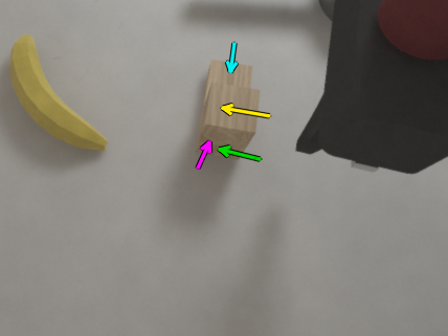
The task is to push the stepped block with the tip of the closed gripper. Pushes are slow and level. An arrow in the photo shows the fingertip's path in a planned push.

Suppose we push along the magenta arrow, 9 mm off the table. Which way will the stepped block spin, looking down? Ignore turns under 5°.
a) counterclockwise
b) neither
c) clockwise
b

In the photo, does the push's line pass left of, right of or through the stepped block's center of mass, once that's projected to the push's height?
Through it

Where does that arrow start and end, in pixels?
From [198, 167] to [209, 142]
